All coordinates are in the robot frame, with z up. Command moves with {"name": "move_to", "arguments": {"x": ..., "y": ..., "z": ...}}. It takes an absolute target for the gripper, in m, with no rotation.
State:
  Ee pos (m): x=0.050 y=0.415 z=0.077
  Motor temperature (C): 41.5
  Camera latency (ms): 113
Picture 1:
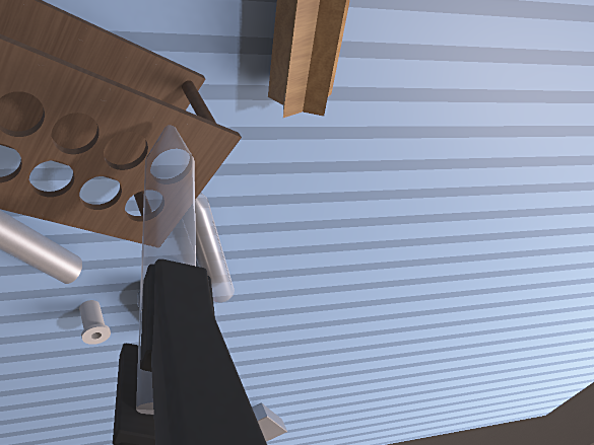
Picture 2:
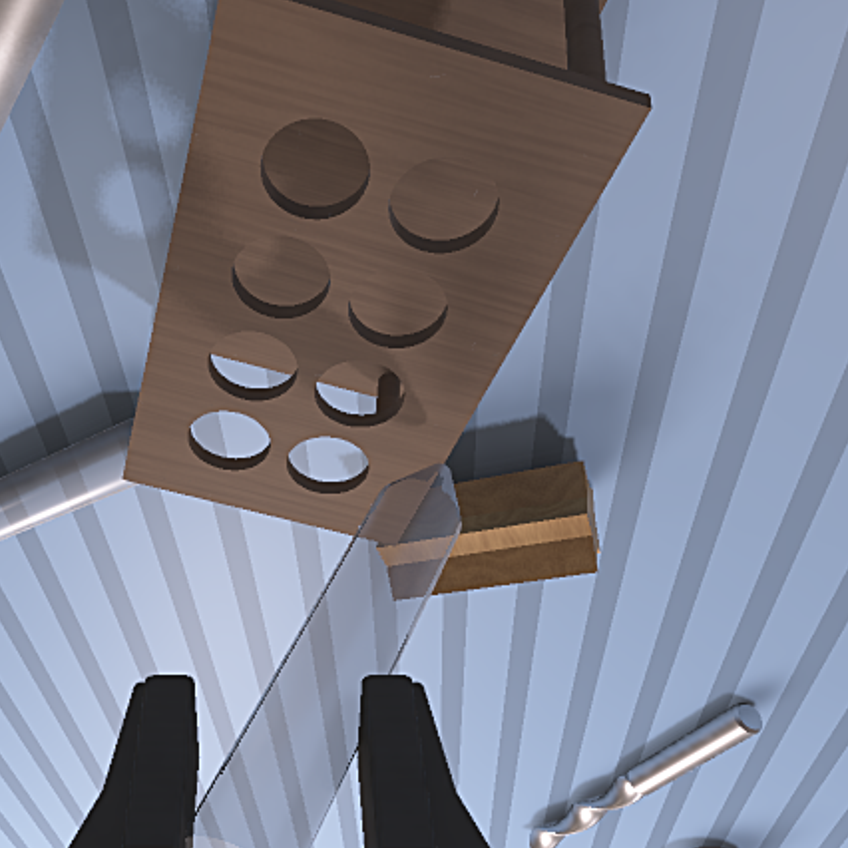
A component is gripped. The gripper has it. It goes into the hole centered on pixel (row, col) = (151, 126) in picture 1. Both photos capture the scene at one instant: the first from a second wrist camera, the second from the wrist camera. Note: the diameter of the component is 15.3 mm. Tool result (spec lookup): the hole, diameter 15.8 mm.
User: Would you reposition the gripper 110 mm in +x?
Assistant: {"name": "move_to", "arguments": {"x": 0.160, "y": 0.415, "z": 0.077}}
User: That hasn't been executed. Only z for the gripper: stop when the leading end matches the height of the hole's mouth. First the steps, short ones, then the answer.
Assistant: Now at x=0.050 y=0.415 z=0.077
Move by x=0.000 y=0.000 z=-0.009
x: 0.050 + 0.000 = 0.050
y: 0.415 + 0.000 = 0.415
z: 0.077 - 0.009 = 0.068
Final answer: {"name": "move_to", "arguments": {"x": 0.050, "y": 0.415, "z": 0.068}}
